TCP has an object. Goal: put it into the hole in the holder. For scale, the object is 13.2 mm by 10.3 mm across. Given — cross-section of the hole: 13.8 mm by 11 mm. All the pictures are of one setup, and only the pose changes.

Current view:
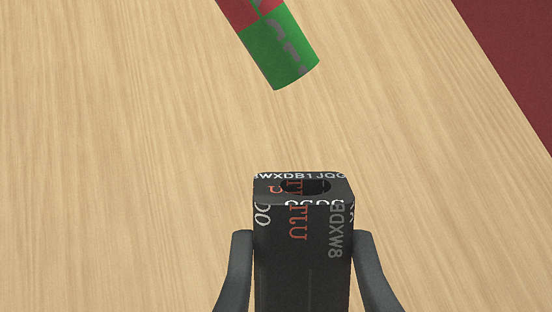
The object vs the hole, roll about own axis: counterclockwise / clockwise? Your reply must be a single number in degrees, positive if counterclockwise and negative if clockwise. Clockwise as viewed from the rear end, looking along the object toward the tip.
-32
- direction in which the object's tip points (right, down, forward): [0.54, 0.79, 0.28]

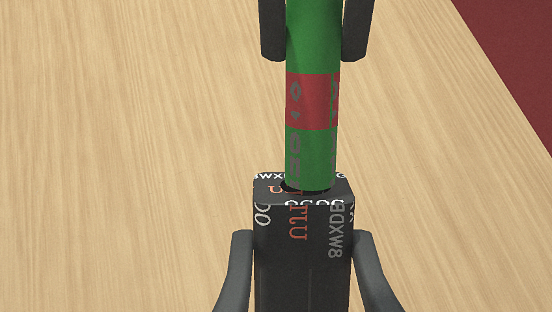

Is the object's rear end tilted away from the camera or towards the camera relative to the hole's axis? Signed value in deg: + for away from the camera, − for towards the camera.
0

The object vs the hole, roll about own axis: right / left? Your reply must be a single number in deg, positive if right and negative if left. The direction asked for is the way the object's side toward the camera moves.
2
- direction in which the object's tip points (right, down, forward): [0.00, 0.94, 0.33]

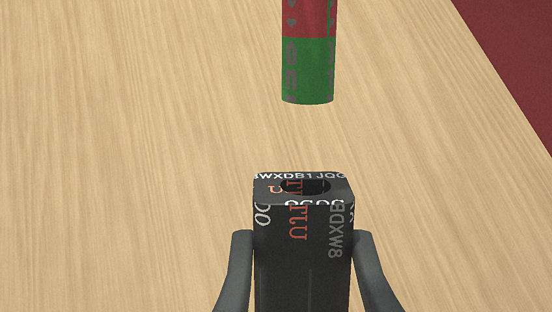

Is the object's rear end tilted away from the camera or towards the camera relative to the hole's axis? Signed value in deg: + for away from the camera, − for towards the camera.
0

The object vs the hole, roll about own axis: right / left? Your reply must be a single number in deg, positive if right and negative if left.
0
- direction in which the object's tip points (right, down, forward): [0.00, 0.94, 0.33]

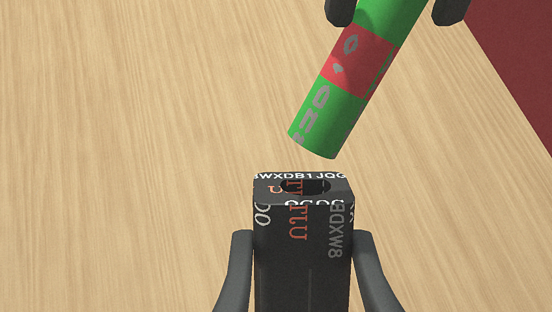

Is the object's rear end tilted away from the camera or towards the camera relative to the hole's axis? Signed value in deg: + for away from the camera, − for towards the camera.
3

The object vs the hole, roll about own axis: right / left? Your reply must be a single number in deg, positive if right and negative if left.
0
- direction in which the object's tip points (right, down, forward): [-0.46, 0.84, 0.29]

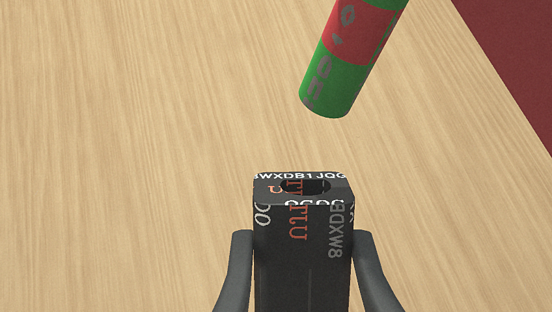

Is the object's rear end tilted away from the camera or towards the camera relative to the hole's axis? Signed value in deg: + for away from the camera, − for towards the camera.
-27

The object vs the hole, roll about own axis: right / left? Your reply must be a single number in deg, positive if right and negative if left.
0
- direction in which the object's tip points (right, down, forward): [-0.28, 0.65, 0.71]
